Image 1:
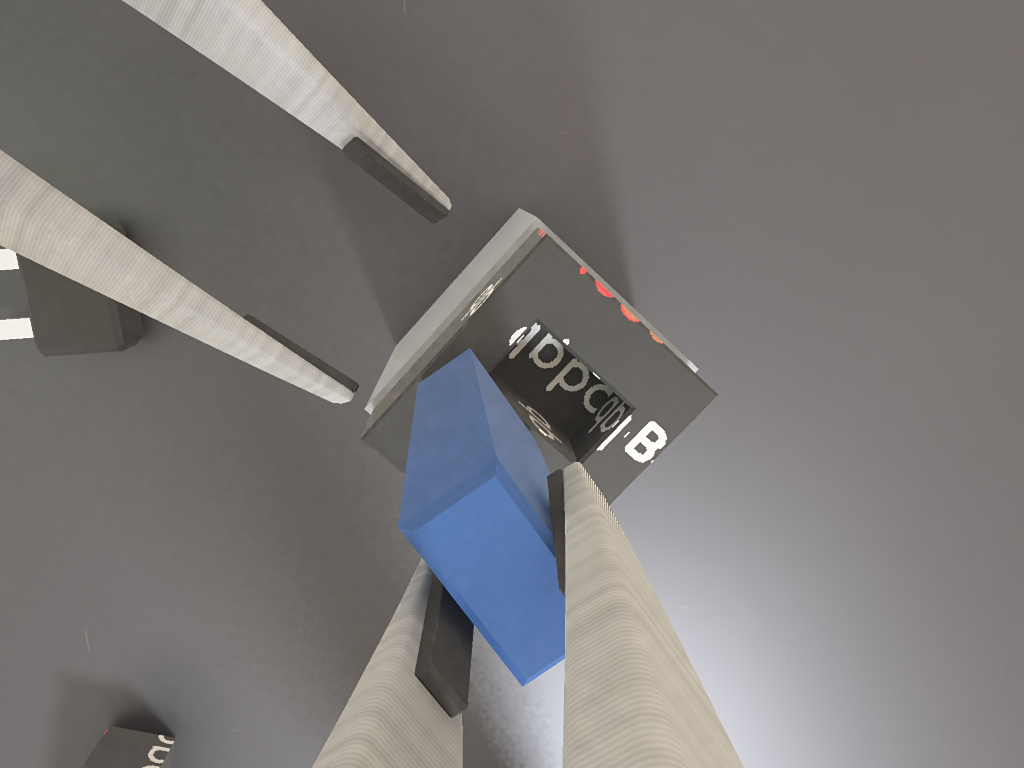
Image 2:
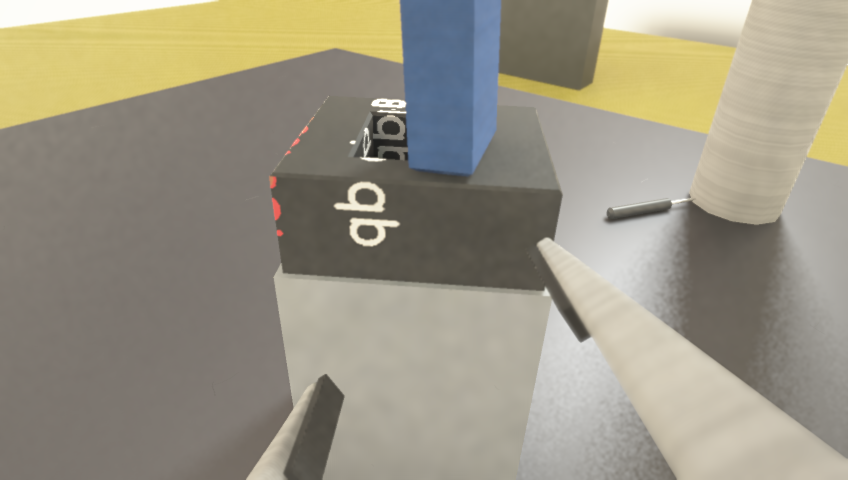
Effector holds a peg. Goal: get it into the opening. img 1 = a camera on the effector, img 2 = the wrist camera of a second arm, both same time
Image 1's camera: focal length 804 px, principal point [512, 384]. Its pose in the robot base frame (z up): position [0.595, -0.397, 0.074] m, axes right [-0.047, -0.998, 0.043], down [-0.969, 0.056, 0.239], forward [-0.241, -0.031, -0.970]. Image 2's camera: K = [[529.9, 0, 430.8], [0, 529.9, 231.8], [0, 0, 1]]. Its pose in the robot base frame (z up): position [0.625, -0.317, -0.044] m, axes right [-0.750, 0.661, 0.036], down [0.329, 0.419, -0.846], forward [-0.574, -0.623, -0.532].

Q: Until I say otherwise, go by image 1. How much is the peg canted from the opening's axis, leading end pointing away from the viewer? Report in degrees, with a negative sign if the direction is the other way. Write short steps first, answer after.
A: Leading end at [477, 411]
50 mm back along its center line: [491, 484]
If it were straight, that would be at [477, 499]
The difference has a component of 11.8 px toward the viewer
At about 6.11 px/mm, that's 11.8 / 6.11 = 1.9 mm
Its back end leans asin(1.9 / 50) = 2° that way, so its leading end points away from the viewer
Final answer: 2

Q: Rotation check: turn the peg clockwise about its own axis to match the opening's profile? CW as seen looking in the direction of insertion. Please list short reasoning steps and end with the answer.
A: Across its leading end, its midline runs from [456, 425] to [498, 396]
Matched to the opening, that would run from [460, 430] to [494, 392]
So it's rolled about 13° clockwise
Final answer: no

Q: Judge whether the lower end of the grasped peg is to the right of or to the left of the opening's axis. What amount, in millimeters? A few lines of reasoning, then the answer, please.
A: Leading end at [477, 411], opening at [557, 394]
Gap along the axis ≈ 0.7 mm
Pushed straight in, it lands at [477, 410]
Its miss has a component of 82.3 px to the left
Scale that way ≈ 4.65 px/mm
Offset = 82.3 / 4.65 = 17.7 mm
Final answer: left, 17.7 mm
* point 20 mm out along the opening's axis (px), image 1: [568, 421]
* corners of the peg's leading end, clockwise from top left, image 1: [425, 384], [468, 354], [527, 437], [485, 466]
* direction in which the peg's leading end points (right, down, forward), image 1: [-0.09, -0.19, 0.98]
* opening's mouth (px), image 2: [397, 134]
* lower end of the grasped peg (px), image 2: [455, 152]
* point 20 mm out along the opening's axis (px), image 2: [398, 48]
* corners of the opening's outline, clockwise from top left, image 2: [372, 112], [436, 116], [428, 160], [352, 155]
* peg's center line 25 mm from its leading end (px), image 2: [455, 35]
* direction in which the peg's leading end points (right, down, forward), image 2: [0.03, 0.85, 0.53]
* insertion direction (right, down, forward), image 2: [-0.04, 0.85, 0.53]
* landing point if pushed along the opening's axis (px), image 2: [455, 155]
